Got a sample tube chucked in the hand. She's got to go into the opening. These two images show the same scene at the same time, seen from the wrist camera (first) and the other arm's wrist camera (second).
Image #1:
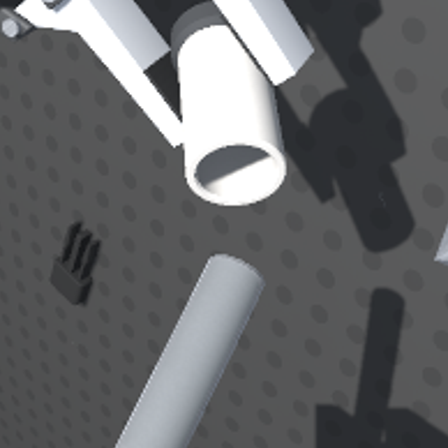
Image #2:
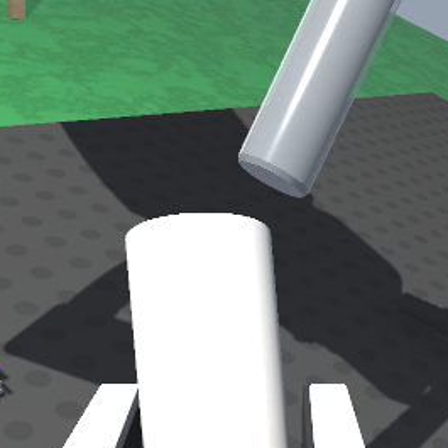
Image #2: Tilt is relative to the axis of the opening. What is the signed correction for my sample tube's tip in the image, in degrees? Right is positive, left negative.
31°
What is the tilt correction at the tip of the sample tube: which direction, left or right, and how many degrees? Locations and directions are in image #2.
Right, 31°
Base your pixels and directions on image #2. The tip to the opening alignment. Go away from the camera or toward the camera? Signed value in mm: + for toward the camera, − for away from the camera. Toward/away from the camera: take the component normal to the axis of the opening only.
12.0
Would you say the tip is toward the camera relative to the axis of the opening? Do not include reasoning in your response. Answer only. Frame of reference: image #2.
No
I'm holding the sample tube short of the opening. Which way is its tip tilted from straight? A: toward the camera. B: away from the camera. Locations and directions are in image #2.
B
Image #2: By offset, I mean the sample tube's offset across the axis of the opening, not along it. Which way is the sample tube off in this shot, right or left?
It's off to the right.
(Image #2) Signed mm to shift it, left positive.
12.0 mm
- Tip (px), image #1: x=238, y=268
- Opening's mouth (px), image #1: x=236, y=174
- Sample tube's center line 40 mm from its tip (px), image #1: x=156, y=436
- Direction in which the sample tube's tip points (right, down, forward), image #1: [0.45, -0.87, 0.18]
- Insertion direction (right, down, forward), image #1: [0.02, -0.86, 0.52]
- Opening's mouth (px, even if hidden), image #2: x=199, y=235
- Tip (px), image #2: x=271, y=179
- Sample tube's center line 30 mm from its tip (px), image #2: x=352, y=9
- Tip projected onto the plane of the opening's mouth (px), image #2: x=277, y=251
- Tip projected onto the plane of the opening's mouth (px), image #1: x=234, y=225
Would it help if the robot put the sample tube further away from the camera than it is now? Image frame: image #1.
No
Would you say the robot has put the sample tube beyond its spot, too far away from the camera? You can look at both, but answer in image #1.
Yes
